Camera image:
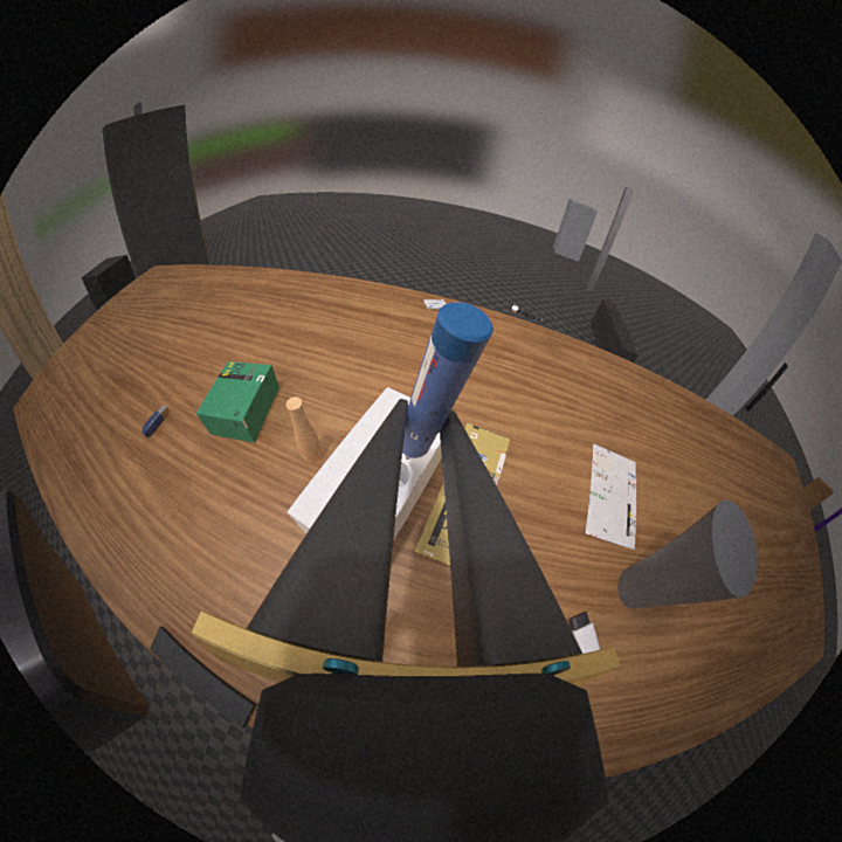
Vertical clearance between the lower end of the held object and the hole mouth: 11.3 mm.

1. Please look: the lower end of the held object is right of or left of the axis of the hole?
right
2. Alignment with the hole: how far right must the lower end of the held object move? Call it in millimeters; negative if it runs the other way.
-7.8
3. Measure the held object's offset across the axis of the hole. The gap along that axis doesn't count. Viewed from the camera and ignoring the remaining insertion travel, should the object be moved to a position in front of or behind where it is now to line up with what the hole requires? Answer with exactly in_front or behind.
in_front
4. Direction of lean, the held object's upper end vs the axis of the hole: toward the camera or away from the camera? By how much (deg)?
toward, 7°
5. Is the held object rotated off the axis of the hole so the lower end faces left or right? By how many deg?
left, 6°
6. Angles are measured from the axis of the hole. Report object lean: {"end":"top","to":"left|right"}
{"end":"top","to":"right"}
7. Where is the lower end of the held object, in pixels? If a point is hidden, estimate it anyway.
(407, 458)
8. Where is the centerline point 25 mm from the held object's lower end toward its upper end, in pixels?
(414, 441)
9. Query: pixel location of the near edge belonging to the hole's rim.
(392, 488)
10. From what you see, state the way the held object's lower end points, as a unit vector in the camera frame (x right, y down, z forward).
[-0.21, 0.50, 0.84]
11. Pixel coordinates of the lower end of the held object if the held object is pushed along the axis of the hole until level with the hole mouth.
(406, 466)
